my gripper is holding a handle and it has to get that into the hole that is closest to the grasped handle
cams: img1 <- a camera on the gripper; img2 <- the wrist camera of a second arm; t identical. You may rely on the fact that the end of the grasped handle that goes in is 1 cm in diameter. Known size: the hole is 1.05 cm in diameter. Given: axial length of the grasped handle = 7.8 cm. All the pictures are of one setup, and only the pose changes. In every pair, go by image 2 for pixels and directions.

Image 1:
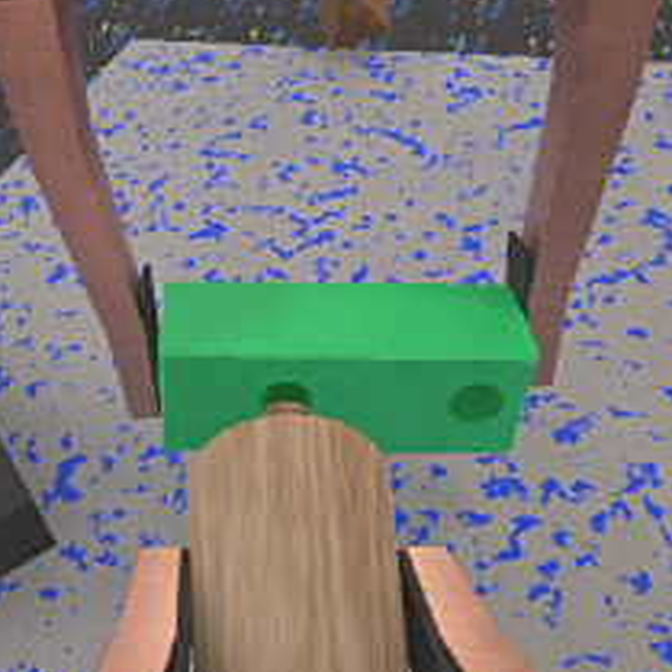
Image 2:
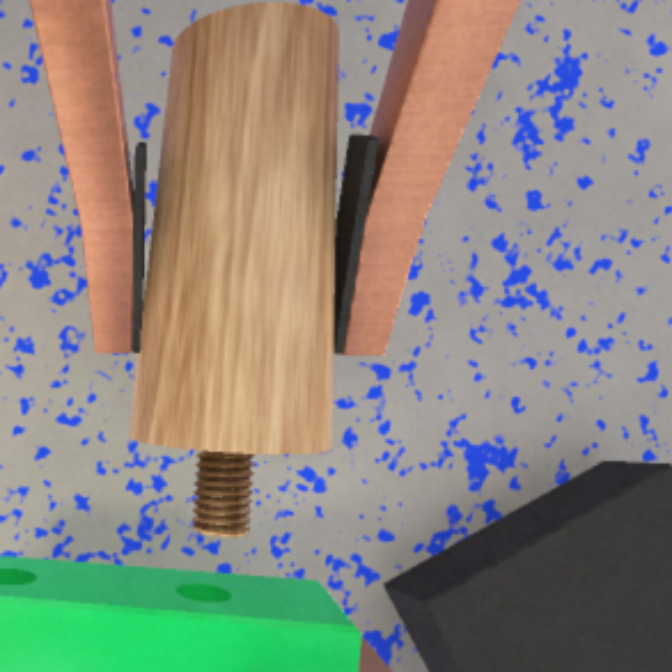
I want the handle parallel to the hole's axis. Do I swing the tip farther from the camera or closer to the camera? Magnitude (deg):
0.6 degrees closer

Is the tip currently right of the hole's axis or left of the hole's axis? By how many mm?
2.2 mm right

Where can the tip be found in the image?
[220, 530]

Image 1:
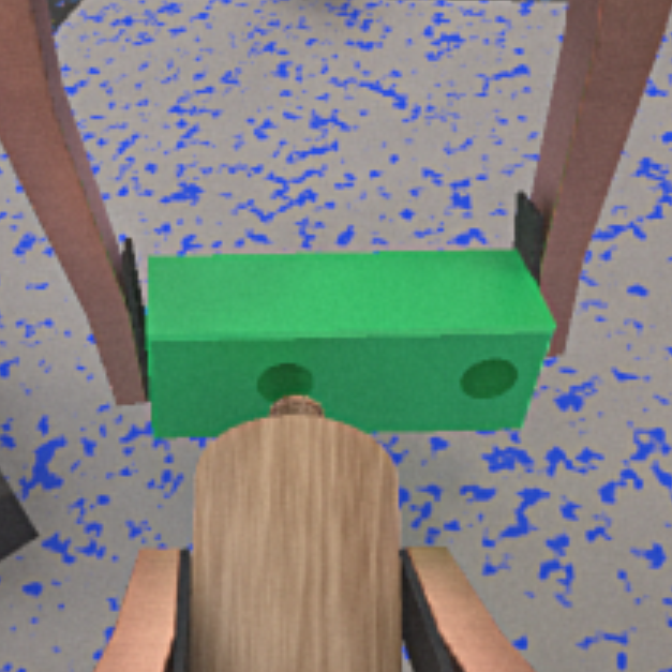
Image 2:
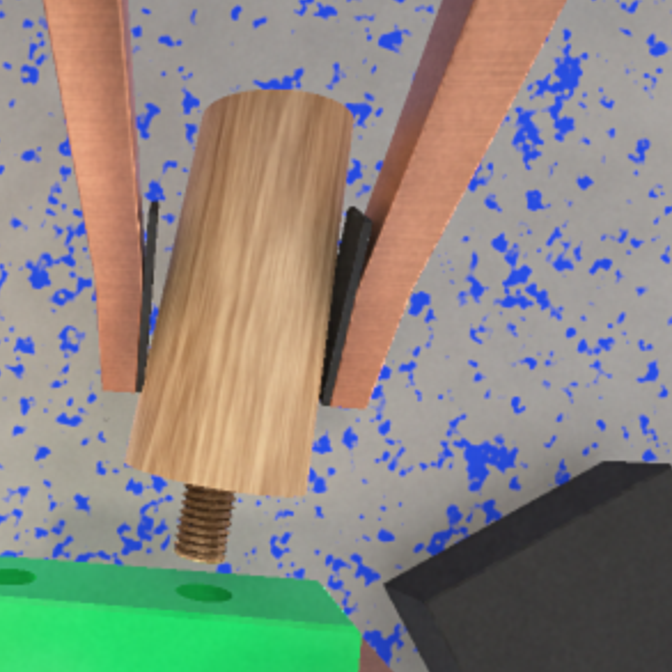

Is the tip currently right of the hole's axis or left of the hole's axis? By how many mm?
1.4 mm left

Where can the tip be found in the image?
[198, 556]

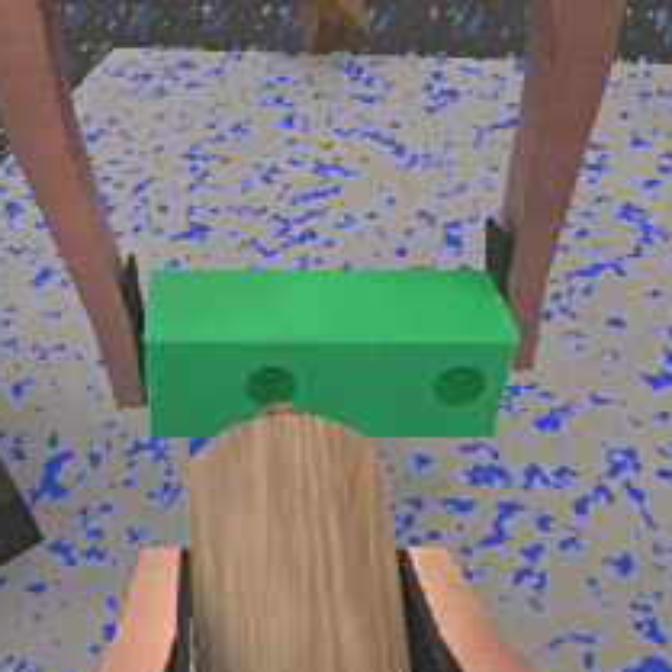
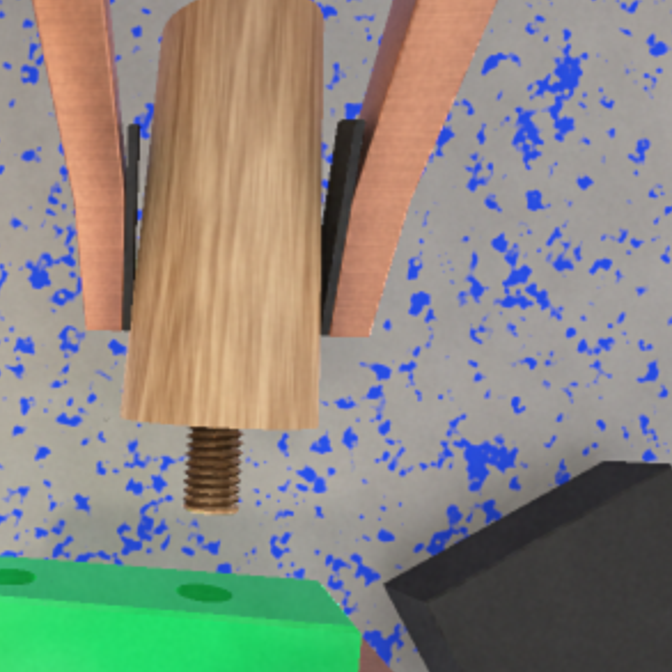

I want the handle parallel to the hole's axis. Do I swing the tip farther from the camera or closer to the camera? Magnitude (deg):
0.0 degrees

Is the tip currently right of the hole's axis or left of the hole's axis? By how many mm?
0.2 mm right

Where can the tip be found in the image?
[210, 509]
